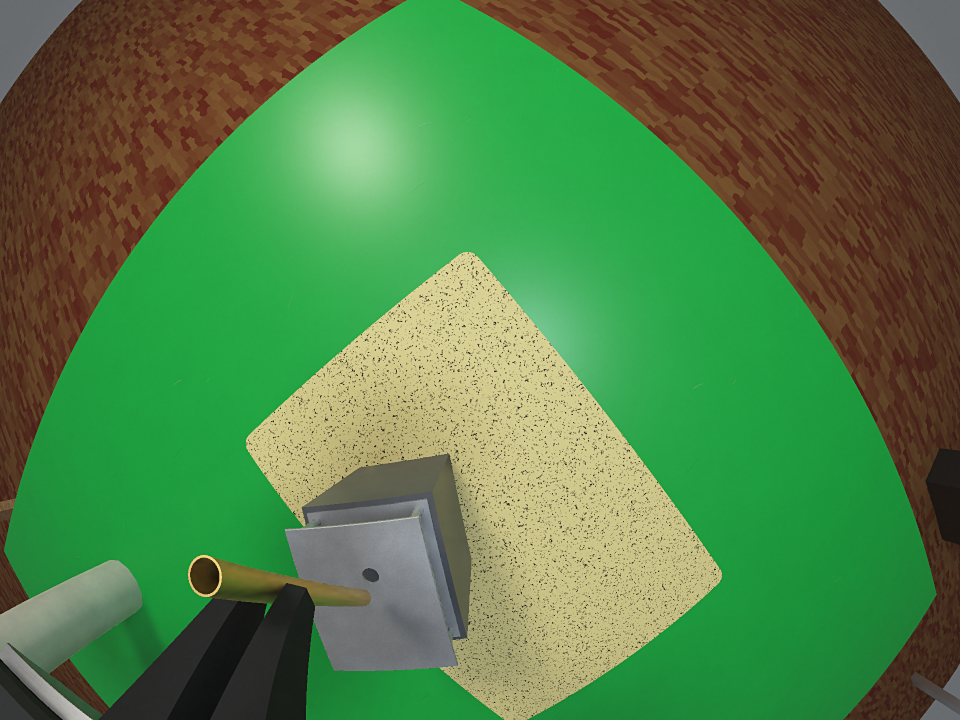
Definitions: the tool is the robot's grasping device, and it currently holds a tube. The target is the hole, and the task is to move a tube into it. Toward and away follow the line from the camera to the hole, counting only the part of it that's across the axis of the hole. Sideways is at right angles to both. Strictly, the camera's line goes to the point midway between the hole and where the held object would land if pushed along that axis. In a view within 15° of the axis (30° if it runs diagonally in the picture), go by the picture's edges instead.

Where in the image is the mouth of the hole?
(370,575)
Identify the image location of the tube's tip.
(362,597)
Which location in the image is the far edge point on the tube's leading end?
(357,604)
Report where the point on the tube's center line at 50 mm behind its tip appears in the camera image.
(326,594)
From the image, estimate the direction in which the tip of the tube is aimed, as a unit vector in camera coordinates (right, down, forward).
[-0.02, 0.55, 0.83]
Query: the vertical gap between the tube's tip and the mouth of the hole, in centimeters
1.99 cm
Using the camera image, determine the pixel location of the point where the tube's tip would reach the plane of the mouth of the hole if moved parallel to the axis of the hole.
(372,579)
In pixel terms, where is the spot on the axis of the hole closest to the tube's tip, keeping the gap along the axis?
(359,594)
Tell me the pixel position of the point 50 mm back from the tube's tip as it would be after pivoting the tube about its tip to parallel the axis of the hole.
(326,660)
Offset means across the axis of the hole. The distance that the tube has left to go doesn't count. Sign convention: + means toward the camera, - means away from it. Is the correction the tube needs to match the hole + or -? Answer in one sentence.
The correction is +.
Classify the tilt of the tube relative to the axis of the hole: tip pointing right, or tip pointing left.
Right
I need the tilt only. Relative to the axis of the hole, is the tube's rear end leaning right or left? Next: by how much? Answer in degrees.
Left, 13°
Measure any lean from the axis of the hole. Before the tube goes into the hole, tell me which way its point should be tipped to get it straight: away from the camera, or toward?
Toward
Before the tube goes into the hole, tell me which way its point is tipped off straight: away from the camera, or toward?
Away
